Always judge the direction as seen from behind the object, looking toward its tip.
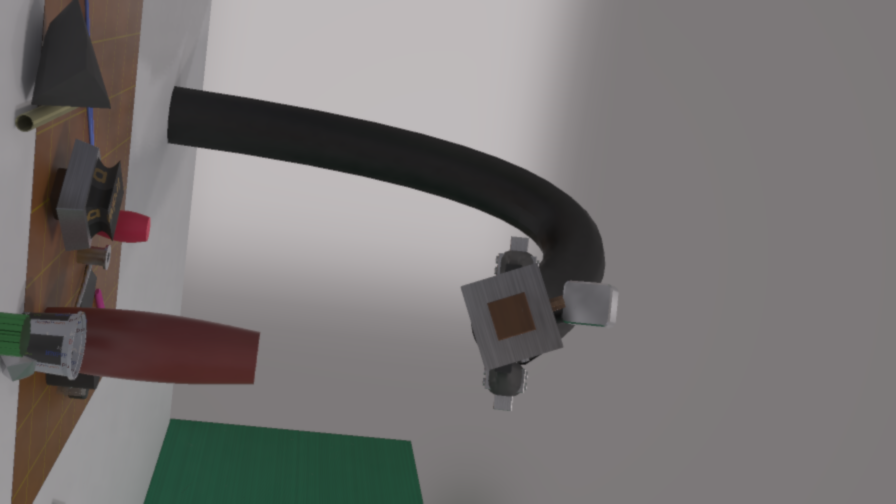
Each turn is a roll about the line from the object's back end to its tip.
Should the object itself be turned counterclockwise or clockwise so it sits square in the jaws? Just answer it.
Counterclockwise
